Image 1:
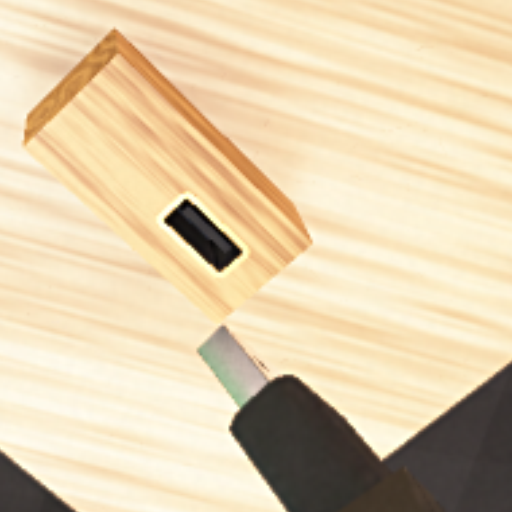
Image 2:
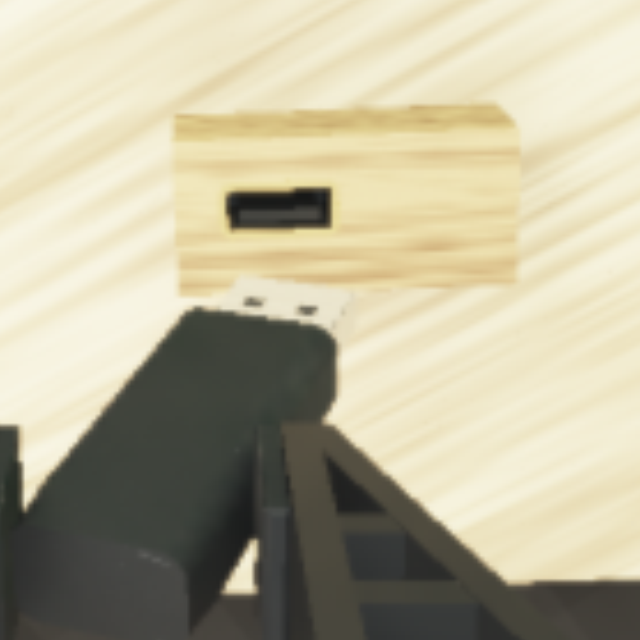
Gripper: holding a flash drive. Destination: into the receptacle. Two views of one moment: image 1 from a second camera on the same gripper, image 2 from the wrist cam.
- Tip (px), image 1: [236, 358]
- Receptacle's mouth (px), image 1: [203, 235]
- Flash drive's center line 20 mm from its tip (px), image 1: [326, 472]
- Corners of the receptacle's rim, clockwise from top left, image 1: [161, 219], [186, 196], [244, 251], [219, 273]
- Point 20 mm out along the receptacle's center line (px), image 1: [219, 296]
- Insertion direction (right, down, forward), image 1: [0.01, -0.40, 0.91]
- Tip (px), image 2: [298, 302]
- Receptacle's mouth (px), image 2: [279, 209]
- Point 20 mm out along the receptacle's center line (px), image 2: [288, 256]
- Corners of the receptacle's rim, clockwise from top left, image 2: [225, 191], [332, 186], [332, 228], [227, 232]
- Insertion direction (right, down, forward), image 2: [0.00, -0.29, 0.96]
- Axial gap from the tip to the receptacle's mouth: 36 mm
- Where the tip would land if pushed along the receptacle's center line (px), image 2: [279, 209]
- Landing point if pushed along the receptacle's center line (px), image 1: [203, 236]
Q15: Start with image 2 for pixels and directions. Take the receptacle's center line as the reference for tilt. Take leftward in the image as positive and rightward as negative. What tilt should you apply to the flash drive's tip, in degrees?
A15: 22.3°
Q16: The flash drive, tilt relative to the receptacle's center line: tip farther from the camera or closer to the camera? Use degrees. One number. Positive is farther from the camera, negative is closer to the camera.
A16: -4.7
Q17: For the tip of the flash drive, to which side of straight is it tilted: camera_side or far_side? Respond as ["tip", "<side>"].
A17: ["tip", "camera_side"]
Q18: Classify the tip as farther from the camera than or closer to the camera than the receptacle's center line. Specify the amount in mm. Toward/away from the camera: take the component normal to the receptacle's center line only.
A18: 0 mm
